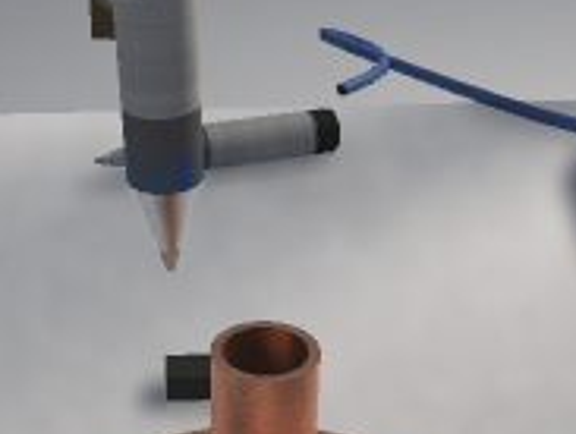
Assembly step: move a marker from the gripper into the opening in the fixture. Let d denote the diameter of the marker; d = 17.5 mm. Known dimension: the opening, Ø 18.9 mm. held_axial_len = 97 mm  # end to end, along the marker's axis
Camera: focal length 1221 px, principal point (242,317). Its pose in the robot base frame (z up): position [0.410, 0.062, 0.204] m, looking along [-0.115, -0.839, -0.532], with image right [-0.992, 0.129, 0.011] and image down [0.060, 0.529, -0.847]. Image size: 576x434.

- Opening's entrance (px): (265,350)
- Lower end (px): (170,270)
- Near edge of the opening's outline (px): (267,375)
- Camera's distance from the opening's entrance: 26.2 cm
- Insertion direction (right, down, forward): [-0.01, 0.85, 0.53]
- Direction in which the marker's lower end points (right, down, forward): [0.02, 0.83, 0.56]
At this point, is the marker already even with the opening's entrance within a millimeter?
Yes
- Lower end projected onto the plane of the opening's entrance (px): (170,270)
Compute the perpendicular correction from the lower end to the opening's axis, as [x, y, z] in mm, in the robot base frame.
[-17.4, 36.5, 0.0]
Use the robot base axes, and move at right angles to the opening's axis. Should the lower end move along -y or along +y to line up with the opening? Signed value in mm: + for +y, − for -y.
36
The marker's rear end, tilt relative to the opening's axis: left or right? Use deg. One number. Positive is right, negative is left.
-2
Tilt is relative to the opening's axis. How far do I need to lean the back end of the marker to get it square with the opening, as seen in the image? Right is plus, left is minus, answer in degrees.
2°
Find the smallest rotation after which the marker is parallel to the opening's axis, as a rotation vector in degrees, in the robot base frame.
[2, -2, 0]
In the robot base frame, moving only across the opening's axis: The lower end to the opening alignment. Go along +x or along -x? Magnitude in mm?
-x, 17 mm
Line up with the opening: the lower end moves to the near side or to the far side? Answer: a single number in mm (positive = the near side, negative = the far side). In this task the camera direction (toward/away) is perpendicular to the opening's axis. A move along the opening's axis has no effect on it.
34
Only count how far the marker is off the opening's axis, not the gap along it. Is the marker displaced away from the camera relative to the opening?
Yes
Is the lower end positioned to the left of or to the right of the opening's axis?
Left
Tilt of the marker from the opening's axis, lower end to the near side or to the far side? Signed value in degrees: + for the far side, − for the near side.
2
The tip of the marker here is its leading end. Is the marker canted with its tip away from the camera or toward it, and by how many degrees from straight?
Tip away from the camera, 2°
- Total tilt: 3°
